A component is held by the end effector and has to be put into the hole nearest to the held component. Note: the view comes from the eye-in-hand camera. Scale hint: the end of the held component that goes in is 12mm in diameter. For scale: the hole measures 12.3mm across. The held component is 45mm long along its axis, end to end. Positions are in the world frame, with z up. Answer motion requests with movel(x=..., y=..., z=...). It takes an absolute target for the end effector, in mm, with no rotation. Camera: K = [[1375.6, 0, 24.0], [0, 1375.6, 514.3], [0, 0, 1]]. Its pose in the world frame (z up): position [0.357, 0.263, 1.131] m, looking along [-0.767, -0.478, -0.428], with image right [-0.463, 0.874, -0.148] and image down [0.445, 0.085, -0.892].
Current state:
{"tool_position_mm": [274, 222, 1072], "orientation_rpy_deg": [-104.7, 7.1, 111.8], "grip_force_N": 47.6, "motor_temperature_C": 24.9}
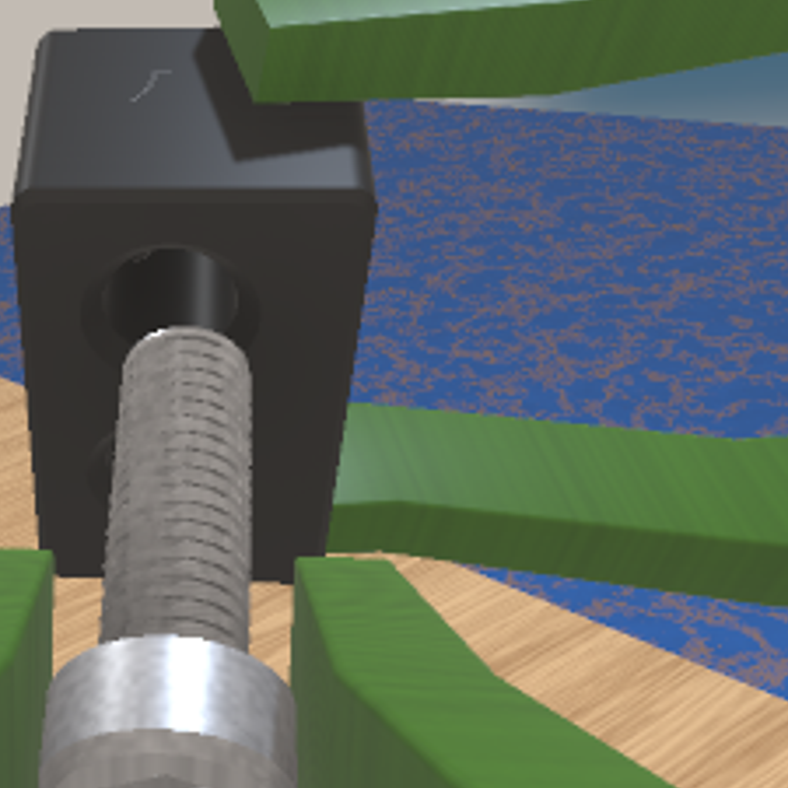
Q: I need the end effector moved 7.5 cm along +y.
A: movel(x=274, y=297, z=1072)
